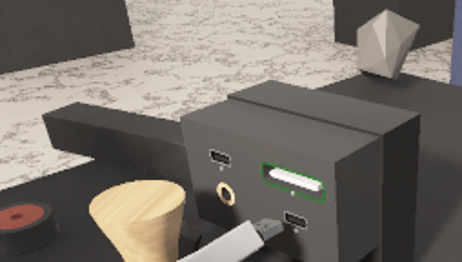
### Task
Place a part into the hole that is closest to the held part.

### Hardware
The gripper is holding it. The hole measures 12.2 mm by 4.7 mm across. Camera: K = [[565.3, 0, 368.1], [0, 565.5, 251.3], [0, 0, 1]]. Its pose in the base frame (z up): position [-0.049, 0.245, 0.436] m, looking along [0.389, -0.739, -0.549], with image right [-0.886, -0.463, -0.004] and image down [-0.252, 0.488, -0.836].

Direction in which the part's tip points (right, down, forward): [0.66, -0.44, 0.60]
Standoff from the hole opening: 8.2 mm
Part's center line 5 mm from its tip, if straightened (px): (266, 229)
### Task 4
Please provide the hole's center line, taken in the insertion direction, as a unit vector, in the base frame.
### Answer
[-0.13, -0.99, 0.00]
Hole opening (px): (295, 220)
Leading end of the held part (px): (274, 224)
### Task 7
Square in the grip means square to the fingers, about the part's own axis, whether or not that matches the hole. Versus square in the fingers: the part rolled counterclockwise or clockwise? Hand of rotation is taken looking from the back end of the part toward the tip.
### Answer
Clockwise
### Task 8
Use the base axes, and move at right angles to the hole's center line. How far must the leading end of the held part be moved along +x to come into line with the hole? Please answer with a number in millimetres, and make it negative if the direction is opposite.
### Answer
-4.7
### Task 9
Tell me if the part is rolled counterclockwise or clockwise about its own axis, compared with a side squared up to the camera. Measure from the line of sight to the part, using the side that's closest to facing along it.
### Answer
Clockwise
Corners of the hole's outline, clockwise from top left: (284, 211), (305, 219), (306, 229), (285, 221)
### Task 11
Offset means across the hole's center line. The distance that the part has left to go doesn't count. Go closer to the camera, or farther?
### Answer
Closer.
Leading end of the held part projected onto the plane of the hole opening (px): (287, 216)
